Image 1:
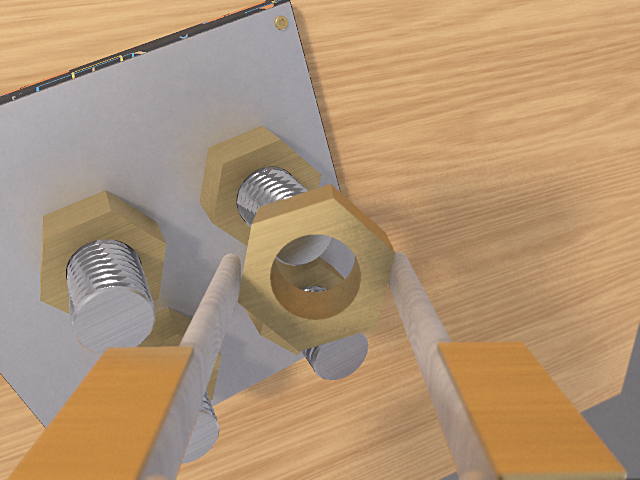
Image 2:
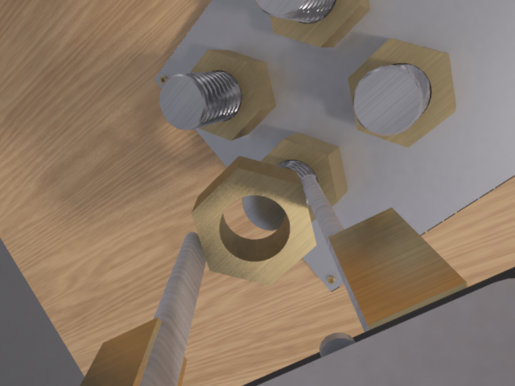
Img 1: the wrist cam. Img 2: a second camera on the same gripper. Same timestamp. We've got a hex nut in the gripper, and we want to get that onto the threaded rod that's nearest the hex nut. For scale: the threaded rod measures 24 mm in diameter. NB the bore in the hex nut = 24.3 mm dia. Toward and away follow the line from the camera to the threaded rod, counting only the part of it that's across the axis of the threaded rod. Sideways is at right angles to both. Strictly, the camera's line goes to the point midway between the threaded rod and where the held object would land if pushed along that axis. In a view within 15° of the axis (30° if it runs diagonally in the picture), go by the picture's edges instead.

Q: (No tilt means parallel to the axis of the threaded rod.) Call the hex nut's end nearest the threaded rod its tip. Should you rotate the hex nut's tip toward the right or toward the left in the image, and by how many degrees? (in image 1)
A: Toward the left, 12°
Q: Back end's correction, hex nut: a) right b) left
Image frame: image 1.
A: a
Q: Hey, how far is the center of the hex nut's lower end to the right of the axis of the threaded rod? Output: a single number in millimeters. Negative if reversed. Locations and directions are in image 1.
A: -2
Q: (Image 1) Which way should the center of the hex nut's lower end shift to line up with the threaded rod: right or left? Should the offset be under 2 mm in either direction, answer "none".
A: none
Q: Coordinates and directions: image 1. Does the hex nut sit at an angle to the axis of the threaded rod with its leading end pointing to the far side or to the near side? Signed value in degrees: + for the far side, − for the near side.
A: 23
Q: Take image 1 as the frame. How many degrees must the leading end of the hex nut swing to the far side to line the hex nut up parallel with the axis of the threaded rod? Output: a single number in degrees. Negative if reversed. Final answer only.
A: -23
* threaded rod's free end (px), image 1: (302, 234)
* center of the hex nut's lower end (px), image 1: (315, 254)
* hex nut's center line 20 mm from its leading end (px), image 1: (315, 277)
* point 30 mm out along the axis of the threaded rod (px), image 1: (345, 278)
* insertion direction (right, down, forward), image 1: [-0.41, -0.41, 0.81]
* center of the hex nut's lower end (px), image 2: (254, 210)
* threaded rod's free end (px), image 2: (266, 205)
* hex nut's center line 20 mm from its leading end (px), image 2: (254, 228)
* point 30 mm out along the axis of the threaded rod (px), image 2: (231, 231)
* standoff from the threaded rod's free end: 11 mm
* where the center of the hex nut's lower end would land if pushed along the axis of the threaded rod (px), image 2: (266, 201)
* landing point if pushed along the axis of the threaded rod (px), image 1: (300, 239)
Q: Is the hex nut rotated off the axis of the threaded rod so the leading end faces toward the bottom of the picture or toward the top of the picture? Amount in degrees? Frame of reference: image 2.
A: up, 15 degrees
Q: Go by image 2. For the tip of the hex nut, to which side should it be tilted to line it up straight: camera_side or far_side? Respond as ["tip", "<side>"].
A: ["tip", "camera_side"]
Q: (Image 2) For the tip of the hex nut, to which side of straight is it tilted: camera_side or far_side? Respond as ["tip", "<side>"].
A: ["tip", "far_side"]
